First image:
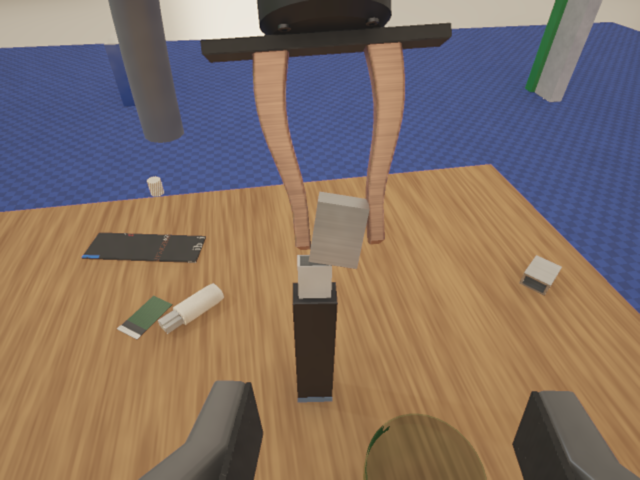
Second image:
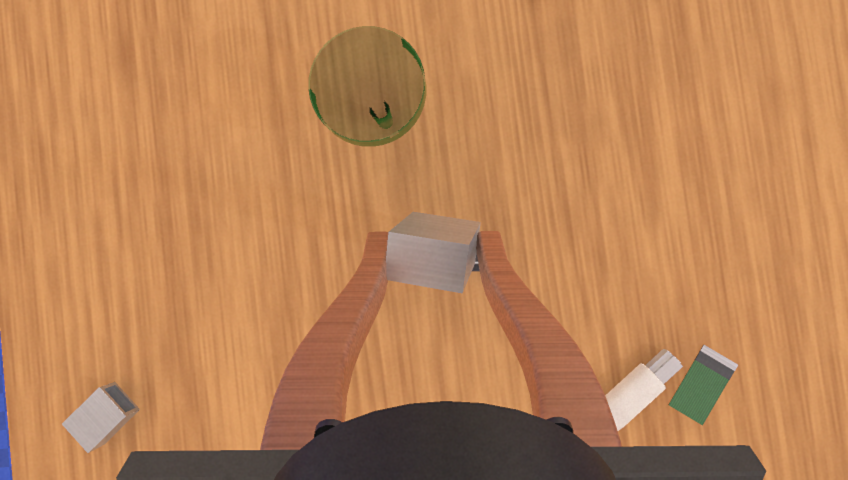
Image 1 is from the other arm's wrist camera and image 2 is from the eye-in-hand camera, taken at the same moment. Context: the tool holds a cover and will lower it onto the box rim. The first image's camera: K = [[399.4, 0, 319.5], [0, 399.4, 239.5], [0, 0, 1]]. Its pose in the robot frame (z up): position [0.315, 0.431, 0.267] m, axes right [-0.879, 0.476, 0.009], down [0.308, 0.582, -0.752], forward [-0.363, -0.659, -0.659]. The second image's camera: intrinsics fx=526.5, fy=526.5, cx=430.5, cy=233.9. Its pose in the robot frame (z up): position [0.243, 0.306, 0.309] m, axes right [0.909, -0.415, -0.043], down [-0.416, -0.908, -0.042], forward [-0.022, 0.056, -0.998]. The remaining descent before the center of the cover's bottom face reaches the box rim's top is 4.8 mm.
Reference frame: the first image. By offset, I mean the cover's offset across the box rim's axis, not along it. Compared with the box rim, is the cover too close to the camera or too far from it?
Too close

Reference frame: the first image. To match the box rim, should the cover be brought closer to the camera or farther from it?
Farther

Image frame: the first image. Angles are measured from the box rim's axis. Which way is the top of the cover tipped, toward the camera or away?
away

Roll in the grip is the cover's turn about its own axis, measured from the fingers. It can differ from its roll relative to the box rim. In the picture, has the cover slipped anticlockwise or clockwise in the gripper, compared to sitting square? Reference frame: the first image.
clockwise

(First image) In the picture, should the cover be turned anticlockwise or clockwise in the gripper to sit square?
anticlockwise

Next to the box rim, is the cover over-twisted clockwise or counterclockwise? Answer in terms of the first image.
clockwise
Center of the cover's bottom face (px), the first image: (333, 258)
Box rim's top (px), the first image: (314, 260)
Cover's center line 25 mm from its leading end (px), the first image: (341, 210)
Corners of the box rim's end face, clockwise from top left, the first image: (297, 255), (331, 254), (332, 266), (297, 266)
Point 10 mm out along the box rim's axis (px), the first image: (314, 245)
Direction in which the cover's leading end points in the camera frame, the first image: [-0.14, 0.90, 0.41]
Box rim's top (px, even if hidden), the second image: (469, 250)
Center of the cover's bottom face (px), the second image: (444, 237)
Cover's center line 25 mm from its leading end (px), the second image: (429, 257)
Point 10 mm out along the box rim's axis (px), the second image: (470, 250)
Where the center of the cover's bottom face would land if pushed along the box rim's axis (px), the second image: (444, 237)
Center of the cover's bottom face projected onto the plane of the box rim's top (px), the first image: (332, 266)

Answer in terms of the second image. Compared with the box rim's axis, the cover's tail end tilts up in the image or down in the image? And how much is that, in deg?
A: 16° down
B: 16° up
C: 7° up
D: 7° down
A

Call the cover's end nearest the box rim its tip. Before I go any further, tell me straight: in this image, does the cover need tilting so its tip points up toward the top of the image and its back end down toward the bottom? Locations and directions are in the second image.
No

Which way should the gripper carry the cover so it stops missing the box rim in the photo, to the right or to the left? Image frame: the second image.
It should carry it to the right.
